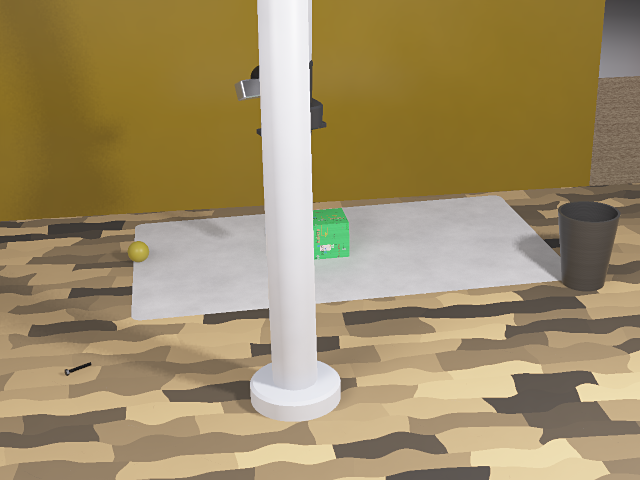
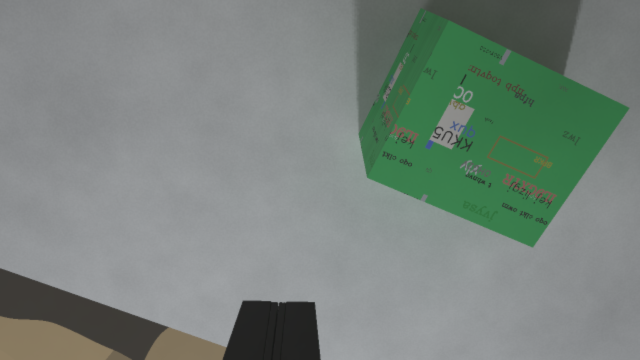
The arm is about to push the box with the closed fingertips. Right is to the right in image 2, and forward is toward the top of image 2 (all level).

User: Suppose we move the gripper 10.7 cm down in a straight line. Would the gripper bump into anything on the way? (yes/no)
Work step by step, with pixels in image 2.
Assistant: Path of the gripper's tip: [279, 331] to [299, 176]
Height above the table: 9.9 cm to -0.8 cm
After 9.8 cm, a finger hits the table at [297, 203].
Answer: yes
